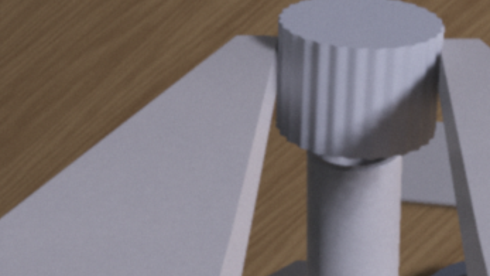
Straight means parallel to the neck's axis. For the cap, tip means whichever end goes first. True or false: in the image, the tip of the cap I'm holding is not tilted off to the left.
False

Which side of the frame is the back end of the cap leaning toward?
Right

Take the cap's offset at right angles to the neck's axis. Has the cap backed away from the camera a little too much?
No
